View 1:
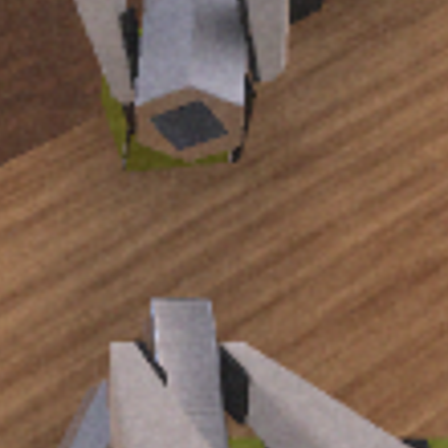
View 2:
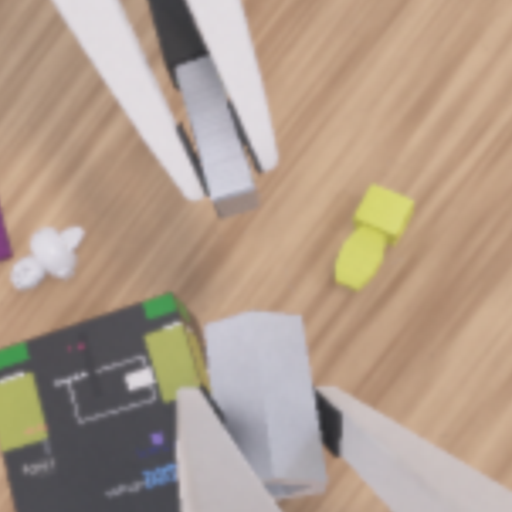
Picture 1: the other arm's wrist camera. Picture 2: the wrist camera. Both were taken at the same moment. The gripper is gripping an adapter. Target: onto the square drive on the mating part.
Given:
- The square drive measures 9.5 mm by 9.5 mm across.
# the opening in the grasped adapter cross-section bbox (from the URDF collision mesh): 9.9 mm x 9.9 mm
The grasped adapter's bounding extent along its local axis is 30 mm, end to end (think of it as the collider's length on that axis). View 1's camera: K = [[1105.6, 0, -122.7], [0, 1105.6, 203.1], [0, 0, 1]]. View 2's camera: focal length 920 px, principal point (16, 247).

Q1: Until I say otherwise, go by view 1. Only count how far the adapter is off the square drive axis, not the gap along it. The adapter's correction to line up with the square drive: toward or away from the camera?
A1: Away

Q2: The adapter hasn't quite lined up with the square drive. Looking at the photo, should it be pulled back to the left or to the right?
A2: It should be pulled back to the left.

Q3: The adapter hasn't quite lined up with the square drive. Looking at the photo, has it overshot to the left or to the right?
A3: It has overshot to the right.

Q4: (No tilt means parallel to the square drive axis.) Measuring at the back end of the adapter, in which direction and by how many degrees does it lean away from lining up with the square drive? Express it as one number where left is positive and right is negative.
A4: -7°

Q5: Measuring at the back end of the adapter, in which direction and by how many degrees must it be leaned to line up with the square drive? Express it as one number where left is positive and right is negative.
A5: +7°

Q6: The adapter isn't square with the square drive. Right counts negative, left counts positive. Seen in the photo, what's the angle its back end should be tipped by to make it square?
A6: 7°
